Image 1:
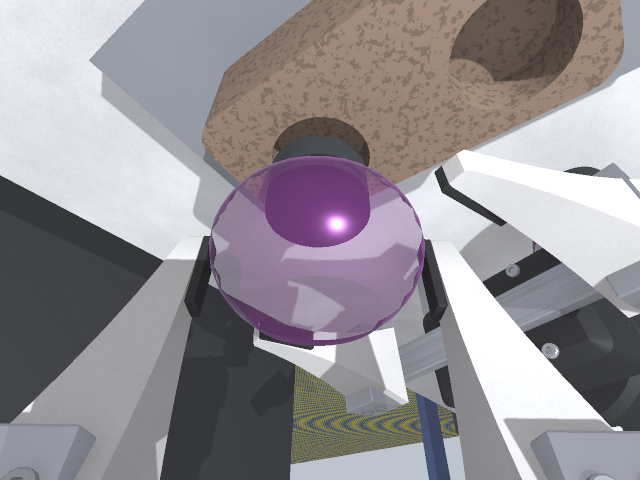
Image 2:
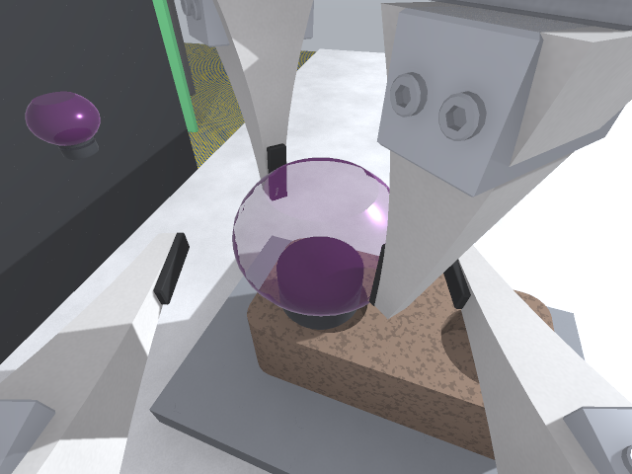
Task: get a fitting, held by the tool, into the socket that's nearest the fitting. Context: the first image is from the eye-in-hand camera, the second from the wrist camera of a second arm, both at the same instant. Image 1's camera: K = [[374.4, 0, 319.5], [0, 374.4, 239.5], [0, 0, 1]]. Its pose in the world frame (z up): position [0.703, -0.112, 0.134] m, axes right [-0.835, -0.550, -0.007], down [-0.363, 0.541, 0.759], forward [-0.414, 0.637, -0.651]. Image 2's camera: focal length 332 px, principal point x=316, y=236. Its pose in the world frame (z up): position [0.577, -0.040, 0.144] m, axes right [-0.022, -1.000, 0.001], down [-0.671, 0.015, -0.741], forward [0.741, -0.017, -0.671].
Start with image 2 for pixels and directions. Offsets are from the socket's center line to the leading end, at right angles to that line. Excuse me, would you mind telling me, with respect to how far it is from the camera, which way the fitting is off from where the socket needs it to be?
Too near the camera

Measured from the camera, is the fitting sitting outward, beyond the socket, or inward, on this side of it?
Inward
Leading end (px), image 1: x=318, y=174
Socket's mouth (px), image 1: x=320, y=160
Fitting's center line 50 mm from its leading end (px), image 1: x=316, y=304
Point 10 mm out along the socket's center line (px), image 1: x=320, y=180
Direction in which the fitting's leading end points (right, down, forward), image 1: [0.01, -0.76, 0.65]
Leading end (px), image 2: x=319, y=296
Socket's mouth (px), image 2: x=328, y=298
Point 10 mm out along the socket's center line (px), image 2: x=329, y=282
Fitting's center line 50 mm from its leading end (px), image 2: x=321, y=194
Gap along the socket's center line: 3 mm
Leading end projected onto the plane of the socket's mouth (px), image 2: x=319, y=300
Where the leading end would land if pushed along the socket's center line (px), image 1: x=318, y=169

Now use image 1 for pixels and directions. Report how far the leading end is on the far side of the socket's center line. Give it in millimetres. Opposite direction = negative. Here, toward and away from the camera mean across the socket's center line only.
4

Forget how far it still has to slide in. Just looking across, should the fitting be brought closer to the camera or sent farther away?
closer
